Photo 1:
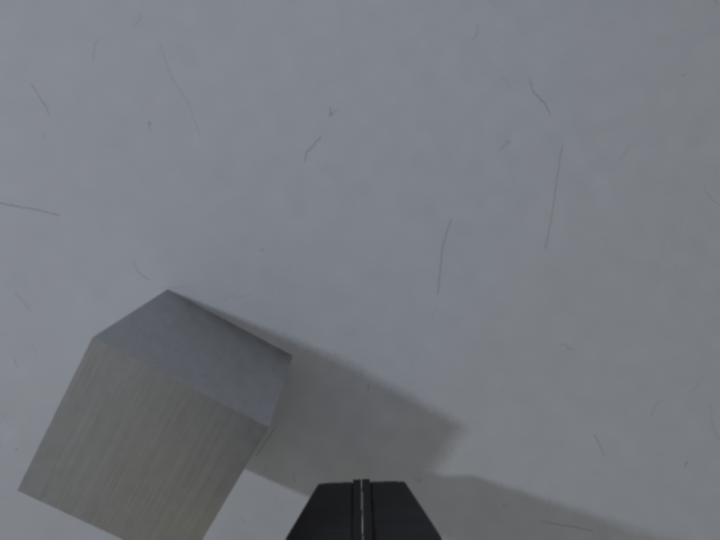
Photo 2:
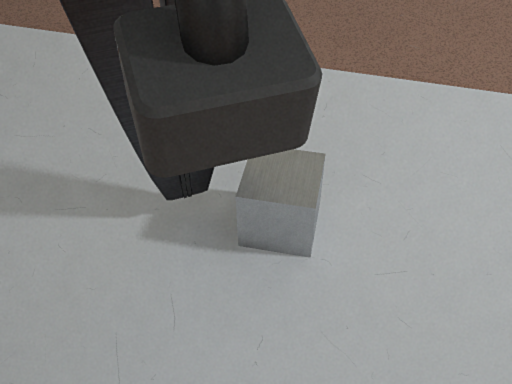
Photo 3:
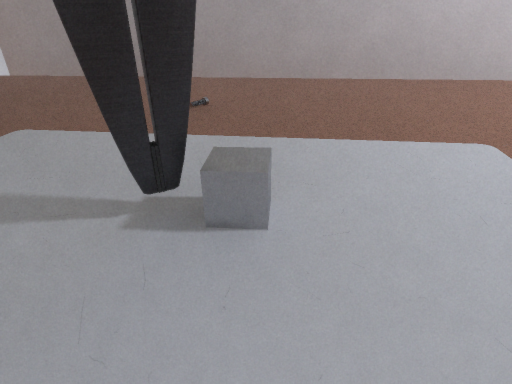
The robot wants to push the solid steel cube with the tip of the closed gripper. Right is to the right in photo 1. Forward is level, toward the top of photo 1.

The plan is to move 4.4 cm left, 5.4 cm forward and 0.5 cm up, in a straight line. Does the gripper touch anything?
Yes.
